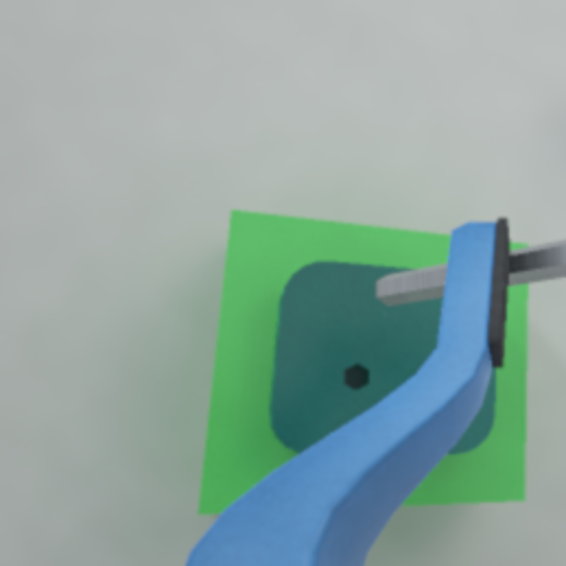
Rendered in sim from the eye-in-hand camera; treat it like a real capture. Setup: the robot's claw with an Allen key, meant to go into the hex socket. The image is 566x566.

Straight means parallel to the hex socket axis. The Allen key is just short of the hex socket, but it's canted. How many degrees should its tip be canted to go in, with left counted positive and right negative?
-27°
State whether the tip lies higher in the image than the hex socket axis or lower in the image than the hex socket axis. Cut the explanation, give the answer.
Higher
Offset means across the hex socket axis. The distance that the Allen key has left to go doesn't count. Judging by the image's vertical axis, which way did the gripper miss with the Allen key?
Up
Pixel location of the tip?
x=386, y=290
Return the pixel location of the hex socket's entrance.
x=356, y=376
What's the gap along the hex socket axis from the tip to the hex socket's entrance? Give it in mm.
Can't tell exactly when looking along the axis: roughly 21 to 36 mm. A look from the side would help.
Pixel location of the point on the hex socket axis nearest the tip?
x=389, y=365
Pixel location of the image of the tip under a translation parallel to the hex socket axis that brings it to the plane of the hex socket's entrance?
x=354, y=316
